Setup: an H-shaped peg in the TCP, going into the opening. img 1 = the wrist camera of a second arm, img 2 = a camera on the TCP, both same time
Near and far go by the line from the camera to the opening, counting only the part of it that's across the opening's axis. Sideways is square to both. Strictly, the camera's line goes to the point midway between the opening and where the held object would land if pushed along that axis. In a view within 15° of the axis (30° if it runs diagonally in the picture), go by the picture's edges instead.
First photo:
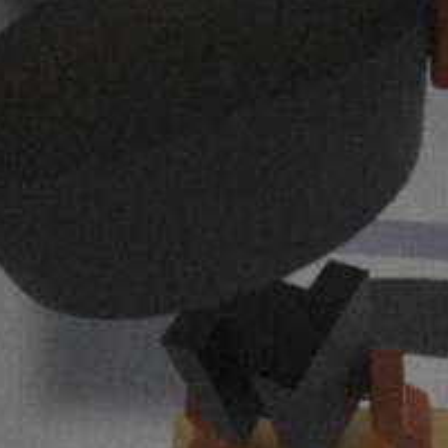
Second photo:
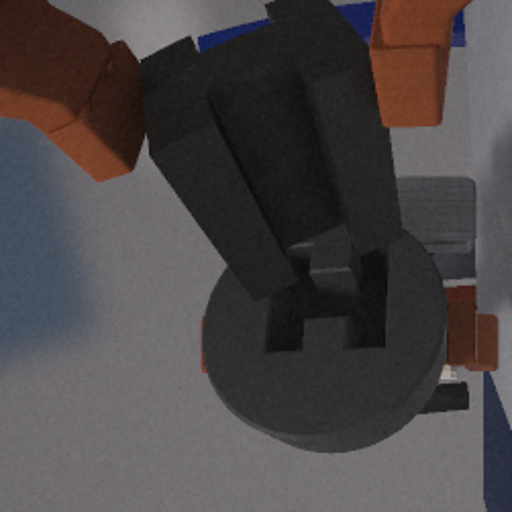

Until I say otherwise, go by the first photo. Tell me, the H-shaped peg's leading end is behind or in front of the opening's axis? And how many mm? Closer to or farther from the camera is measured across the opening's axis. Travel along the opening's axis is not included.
in front, 3.7 mm

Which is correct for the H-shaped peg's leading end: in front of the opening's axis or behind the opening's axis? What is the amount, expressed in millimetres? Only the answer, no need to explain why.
in front, 3.7 mm

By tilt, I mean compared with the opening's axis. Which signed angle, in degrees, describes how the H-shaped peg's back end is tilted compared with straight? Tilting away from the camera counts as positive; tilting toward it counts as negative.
-4°

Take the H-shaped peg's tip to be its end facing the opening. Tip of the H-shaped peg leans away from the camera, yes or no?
Yes

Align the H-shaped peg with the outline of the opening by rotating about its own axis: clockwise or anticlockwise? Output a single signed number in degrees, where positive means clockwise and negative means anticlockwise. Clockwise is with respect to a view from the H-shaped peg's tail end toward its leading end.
24

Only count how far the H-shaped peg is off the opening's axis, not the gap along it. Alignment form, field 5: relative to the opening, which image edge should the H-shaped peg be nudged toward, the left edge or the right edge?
Left edge

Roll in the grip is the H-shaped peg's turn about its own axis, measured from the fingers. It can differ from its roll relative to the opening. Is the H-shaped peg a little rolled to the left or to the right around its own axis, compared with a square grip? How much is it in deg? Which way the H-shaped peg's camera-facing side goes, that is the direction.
left, 24°

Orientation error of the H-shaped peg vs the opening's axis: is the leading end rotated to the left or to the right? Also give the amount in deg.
right, 1°
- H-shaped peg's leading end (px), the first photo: (264, 302)
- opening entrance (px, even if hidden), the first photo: (207, 166)
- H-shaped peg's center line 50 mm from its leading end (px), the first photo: (291, 396)
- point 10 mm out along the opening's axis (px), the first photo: (218, 200)
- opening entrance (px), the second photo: (327, 292)
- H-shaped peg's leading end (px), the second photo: (305, 215)
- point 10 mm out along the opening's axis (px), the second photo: (321, 280)
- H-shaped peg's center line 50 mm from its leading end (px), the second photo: (250, 76)
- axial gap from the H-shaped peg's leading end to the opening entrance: 45.9 mm
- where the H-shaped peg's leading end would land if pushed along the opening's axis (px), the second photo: (338, 285)
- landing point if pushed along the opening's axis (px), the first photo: (223, 172)

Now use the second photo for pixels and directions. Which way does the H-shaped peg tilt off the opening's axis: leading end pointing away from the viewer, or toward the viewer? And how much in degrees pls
toward, 4°

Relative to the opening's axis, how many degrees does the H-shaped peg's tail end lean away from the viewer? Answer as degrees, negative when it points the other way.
4
